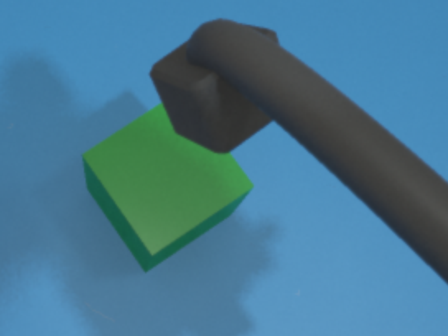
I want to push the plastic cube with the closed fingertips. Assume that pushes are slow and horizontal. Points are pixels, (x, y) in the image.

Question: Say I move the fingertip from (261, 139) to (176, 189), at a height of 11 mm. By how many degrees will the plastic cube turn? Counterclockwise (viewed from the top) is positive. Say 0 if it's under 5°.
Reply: 0
